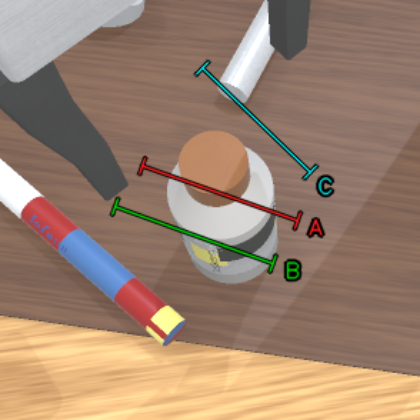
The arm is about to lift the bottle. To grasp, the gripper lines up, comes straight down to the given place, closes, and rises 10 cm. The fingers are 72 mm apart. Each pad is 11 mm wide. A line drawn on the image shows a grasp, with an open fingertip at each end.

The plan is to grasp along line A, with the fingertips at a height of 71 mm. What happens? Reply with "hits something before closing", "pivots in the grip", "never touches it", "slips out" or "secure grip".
secure grip
